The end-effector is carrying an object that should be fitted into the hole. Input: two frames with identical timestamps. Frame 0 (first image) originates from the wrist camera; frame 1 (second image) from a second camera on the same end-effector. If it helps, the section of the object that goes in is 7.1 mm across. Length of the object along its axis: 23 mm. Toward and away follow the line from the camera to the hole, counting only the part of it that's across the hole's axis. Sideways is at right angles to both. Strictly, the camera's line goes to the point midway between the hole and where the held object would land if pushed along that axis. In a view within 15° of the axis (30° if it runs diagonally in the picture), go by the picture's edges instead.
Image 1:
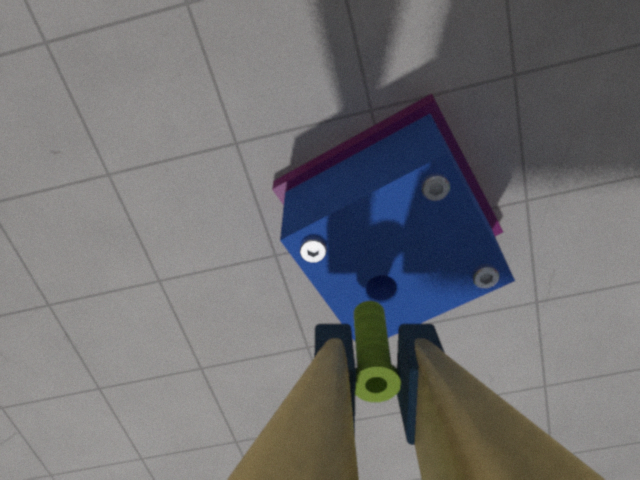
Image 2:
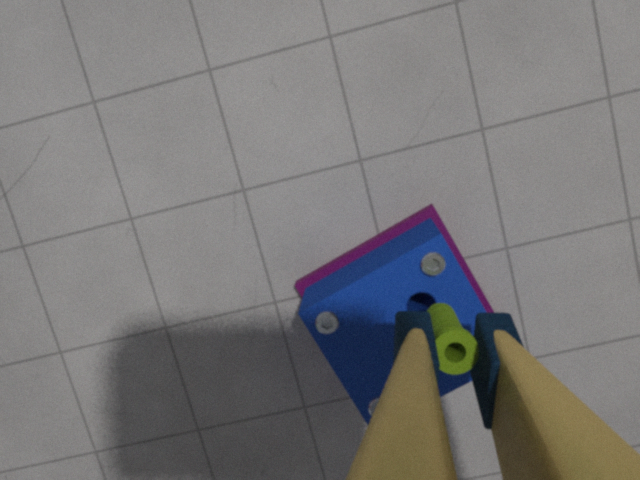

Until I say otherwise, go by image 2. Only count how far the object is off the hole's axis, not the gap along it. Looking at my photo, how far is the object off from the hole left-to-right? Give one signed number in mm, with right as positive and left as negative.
+3.4 mm
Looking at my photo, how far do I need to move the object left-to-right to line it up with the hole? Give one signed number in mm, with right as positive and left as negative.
-3.4 mm
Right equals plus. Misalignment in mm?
3.4 mm
